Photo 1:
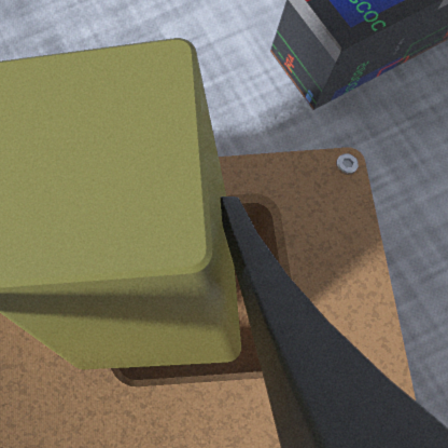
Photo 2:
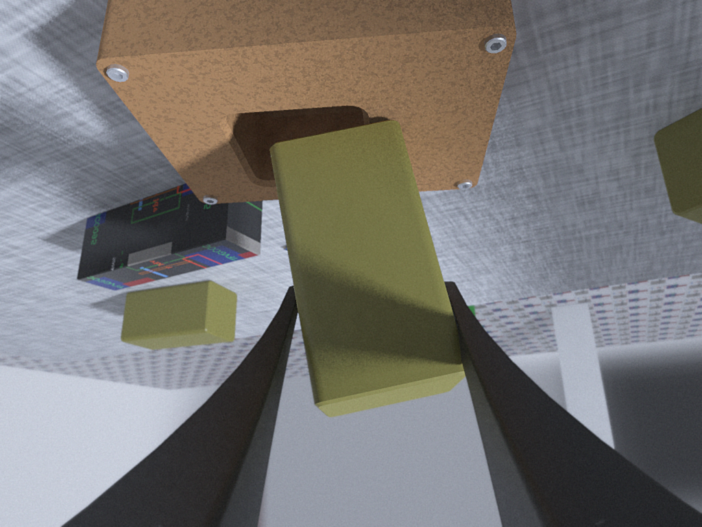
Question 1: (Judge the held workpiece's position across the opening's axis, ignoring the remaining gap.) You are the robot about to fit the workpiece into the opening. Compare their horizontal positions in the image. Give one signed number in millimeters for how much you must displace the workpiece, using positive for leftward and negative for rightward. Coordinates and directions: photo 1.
-12.8 mm
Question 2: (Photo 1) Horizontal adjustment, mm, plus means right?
12.8 mm
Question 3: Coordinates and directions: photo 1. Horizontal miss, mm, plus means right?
-12.8 mm
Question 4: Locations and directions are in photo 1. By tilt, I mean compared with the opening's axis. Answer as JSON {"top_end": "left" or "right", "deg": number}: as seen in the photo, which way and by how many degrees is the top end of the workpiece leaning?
{"top_end": "left", "deg": 11}
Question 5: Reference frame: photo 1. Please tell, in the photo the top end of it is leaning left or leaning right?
left
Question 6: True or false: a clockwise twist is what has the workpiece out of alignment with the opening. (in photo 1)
True
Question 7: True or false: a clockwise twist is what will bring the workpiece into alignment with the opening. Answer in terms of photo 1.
False
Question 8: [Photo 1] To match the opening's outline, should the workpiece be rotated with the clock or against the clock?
against
